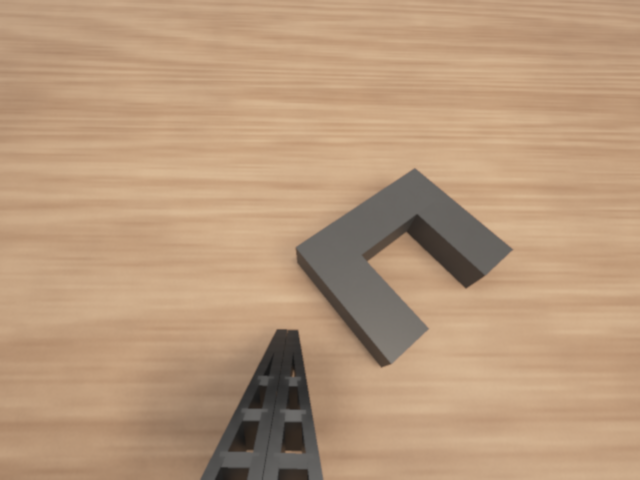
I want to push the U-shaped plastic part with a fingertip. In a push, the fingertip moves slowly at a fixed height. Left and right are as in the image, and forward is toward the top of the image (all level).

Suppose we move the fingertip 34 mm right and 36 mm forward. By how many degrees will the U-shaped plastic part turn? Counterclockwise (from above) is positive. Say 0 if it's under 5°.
-7

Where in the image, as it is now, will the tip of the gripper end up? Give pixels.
(368, 252)
